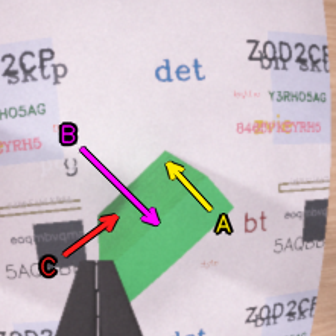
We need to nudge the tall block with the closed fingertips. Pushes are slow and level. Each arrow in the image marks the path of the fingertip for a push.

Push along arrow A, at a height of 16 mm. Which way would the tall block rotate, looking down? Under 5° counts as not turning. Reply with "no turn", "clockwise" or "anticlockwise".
anticlockwise
